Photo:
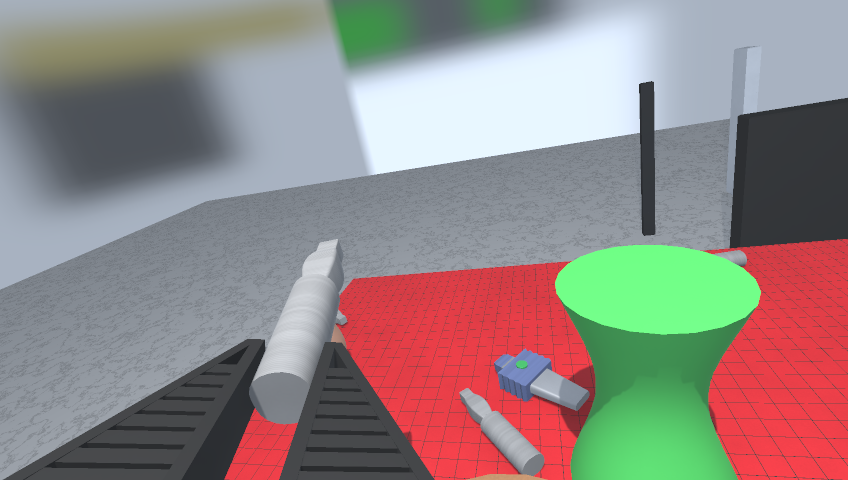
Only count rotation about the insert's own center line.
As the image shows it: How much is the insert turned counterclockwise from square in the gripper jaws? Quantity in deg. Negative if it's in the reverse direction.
16
